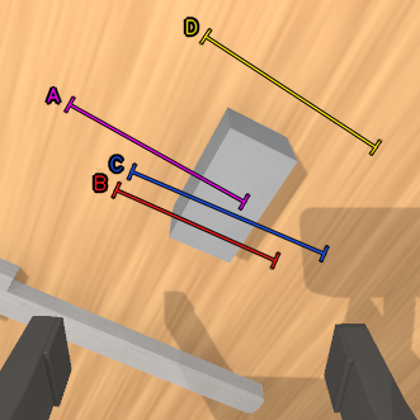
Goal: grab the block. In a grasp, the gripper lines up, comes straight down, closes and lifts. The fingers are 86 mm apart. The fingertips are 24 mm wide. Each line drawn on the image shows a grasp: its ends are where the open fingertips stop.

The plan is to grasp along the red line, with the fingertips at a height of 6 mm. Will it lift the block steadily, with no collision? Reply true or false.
true
